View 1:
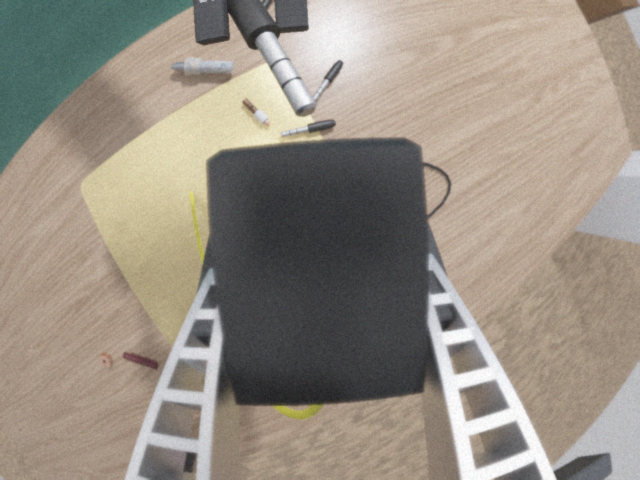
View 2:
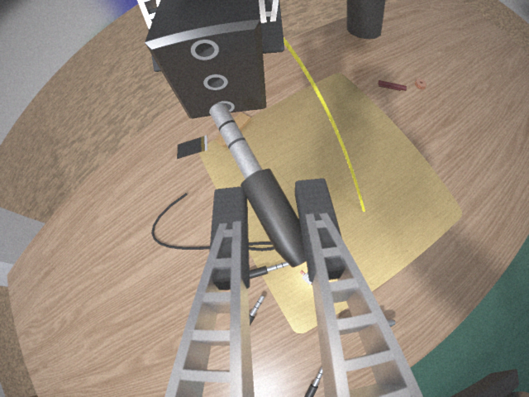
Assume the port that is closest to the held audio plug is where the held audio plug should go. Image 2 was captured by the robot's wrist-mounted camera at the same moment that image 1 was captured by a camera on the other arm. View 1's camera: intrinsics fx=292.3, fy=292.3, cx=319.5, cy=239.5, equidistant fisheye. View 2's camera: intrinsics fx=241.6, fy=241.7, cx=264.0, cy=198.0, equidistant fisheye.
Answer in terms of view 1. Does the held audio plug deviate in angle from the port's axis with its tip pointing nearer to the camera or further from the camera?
nearer

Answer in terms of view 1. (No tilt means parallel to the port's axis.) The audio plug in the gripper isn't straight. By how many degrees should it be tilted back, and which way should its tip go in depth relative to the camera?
4°, tip away from the camera

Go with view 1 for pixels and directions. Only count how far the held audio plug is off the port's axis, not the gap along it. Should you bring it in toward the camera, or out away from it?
Out away from it

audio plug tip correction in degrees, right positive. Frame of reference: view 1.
-23
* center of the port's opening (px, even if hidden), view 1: (314, 164)
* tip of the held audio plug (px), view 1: (307, 112)
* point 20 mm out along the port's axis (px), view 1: (310, 94)
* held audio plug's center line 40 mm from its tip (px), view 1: (252, 18)
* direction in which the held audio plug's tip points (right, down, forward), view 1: [0.45, 0.89, 0.00]
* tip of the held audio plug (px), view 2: (216, 107)
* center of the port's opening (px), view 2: (215, 82)
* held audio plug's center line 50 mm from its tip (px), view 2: (286, 233)
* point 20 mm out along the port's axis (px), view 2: (215, 124)
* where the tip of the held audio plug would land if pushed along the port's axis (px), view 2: (216, 78)
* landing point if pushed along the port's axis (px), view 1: (311, 163)

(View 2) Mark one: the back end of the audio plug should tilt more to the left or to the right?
left
